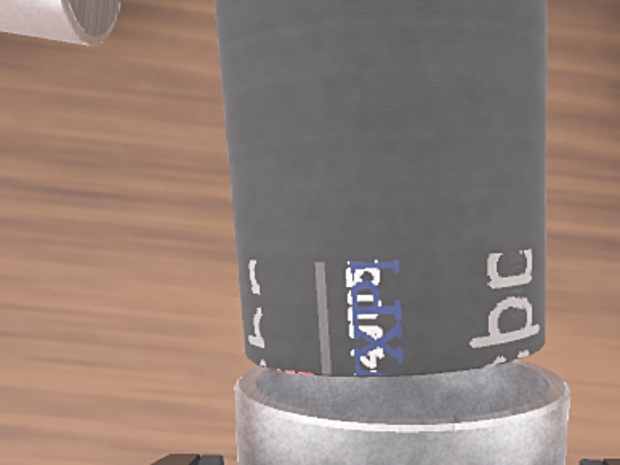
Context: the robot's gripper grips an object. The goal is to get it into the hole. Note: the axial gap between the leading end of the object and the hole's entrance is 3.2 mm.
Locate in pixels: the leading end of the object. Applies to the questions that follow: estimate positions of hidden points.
x=395, y=347

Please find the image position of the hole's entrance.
x=402, y=377

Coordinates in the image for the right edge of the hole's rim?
x=546, y=379

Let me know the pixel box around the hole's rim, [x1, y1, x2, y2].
[255, 349, 549, 419]

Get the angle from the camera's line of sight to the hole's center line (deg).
76°

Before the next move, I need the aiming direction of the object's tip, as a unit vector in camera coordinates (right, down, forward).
[0.04, 0.97, 0.23]

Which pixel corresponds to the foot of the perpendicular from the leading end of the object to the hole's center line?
x=402, y=343

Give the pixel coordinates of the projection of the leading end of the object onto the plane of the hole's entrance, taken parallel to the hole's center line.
x=395, y=382

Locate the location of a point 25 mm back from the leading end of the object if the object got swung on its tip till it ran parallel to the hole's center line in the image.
x=398, y=40

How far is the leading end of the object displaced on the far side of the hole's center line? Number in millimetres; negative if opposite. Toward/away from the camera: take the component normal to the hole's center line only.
-1.9

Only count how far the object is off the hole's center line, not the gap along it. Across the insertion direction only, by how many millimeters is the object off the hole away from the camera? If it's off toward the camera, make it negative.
-1.9 mm

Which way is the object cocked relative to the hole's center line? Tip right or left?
right

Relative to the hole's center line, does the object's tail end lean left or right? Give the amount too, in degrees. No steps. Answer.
left, 3°

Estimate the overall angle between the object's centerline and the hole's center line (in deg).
3°
